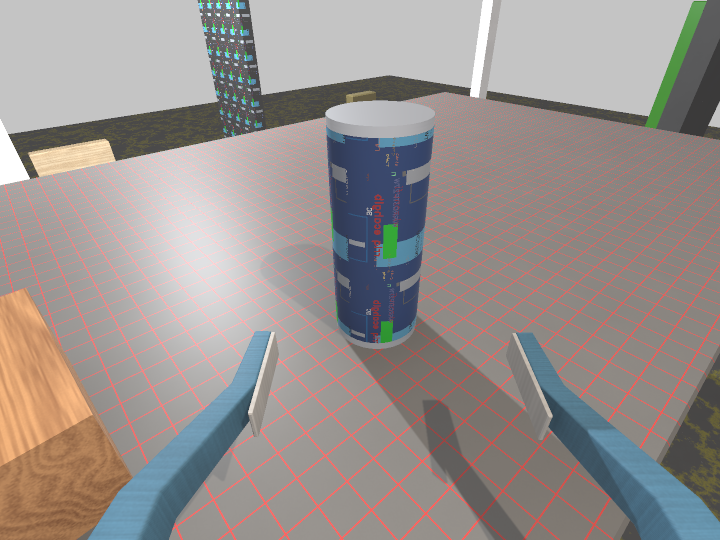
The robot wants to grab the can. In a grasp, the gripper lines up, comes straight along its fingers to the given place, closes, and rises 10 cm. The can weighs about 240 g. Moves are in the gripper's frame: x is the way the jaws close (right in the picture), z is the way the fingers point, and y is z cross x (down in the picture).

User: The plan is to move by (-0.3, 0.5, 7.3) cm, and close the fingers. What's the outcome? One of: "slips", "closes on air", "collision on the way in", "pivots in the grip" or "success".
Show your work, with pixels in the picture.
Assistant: Open fingertips: (297, 255) and (462, 255)
Their height above the table: 6.2 cm
Way in: clear.
The fingers overlap it by 1.0 cm from their tips.
They meet a corner or a slope.
That's too steep for friction to hold.
Answer: slips

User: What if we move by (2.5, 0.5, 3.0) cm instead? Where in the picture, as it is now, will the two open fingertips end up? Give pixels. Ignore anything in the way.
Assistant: (343, 305) and (541, 306)

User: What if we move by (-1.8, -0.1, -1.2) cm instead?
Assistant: (222, 363) and (469, 365)

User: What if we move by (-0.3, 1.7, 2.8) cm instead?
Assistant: (287, 327) and (478, 328)

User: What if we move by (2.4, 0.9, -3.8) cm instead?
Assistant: (332, 447) and (612, 450)

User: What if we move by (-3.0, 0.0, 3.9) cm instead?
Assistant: (231, 284) and (421, 285)

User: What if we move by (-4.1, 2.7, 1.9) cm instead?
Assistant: (205, 355) and (397, 356)

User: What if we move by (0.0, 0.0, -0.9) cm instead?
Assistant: (272, 360) and (515, 361)
